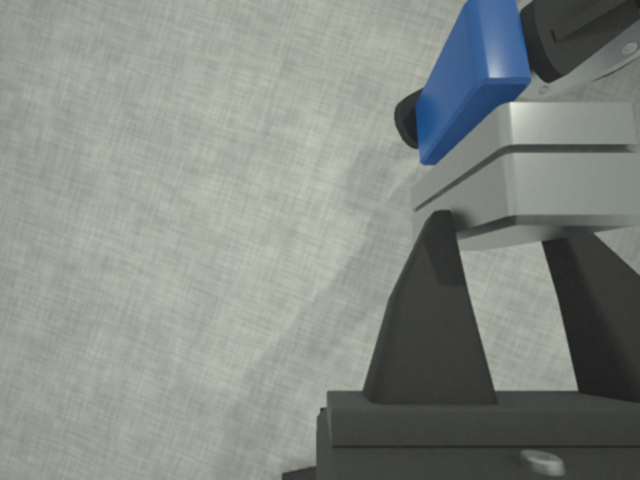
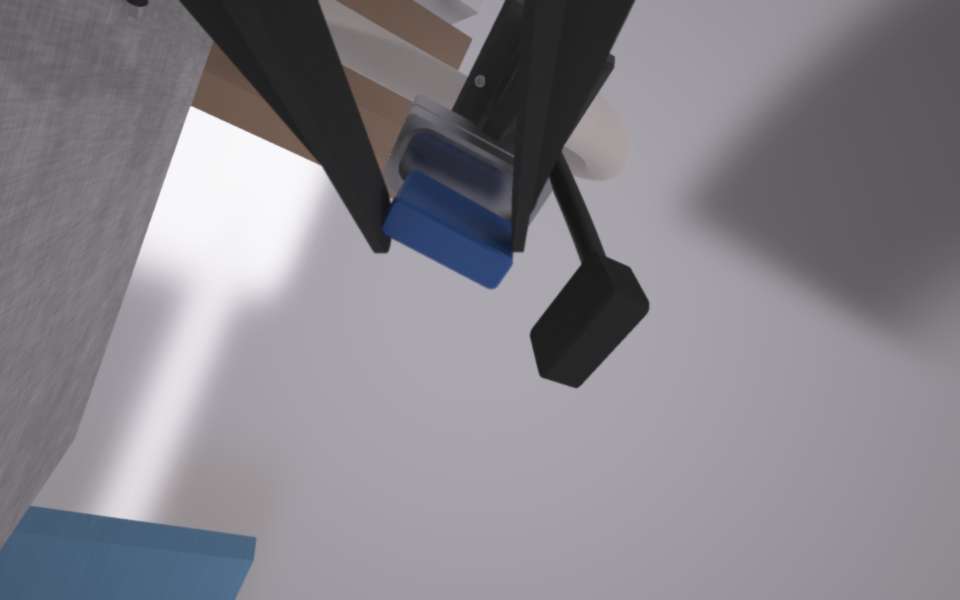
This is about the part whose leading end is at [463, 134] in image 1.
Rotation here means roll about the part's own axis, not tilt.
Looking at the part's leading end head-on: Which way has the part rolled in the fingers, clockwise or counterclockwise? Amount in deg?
Counterclockwise, 30°
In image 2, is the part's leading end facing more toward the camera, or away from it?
Away
